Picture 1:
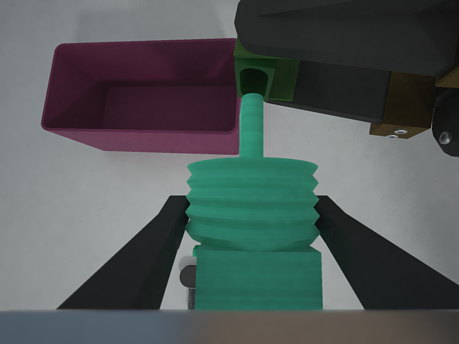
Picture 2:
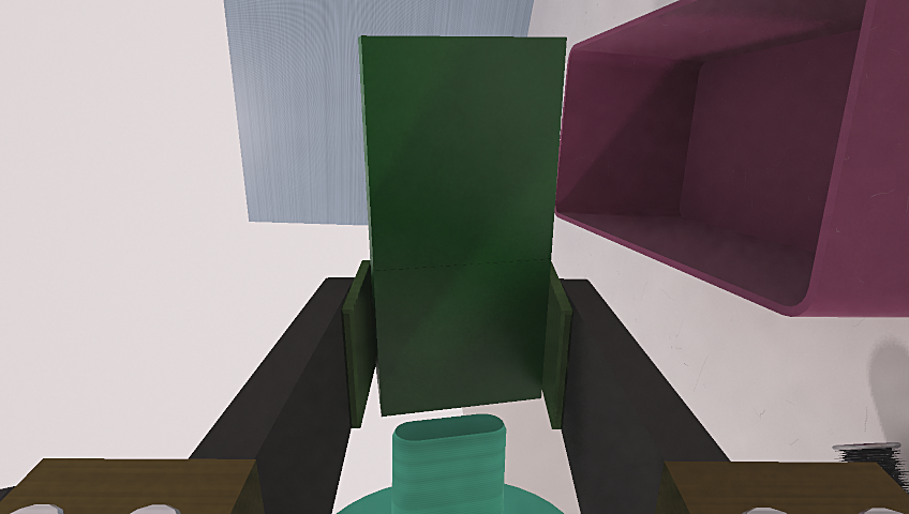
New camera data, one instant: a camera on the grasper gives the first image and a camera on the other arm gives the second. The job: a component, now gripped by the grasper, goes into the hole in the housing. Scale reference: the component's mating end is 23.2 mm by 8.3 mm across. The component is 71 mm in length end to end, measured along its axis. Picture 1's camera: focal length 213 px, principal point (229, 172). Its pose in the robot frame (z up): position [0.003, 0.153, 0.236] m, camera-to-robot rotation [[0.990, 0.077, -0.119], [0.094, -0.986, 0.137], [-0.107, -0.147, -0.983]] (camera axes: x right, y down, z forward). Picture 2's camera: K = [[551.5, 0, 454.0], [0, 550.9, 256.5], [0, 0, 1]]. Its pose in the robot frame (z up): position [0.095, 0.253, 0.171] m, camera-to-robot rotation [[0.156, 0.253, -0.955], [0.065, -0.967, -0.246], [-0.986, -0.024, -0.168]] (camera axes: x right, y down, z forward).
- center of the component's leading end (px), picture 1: (250, 105)
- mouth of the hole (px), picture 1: (253, 85)
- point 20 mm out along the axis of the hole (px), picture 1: (244, 131)
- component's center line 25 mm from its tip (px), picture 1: (250, 165)
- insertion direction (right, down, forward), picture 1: [0.19, -0.98, 0.05]
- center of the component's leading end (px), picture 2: (450, 426)
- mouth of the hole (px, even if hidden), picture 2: (455, 384)
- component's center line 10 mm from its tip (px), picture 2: (449, 472)
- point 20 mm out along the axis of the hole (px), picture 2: (455, 466)
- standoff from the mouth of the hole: 9.3 mm
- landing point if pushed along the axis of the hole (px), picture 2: (450, 386)
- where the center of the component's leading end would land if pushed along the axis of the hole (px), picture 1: (254, 84)

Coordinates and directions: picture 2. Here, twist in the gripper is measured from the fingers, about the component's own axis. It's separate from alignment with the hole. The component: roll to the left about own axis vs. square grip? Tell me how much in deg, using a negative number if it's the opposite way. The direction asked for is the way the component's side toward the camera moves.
0

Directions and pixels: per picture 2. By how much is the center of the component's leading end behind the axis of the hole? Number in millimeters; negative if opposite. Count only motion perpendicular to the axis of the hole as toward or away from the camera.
-0.7

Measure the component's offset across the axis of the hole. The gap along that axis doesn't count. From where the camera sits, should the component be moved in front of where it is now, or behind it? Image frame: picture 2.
behind

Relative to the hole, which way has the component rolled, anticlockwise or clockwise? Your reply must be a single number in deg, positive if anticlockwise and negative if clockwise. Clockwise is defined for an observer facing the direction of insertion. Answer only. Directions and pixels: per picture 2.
-4

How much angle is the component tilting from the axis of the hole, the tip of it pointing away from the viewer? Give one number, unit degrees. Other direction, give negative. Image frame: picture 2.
10

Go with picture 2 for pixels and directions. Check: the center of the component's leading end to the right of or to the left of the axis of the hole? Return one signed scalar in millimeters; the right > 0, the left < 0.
-1.0

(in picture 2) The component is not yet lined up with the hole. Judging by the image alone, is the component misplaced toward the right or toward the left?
Toward the left

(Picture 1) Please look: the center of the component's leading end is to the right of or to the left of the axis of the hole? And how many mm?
0.5 mm right
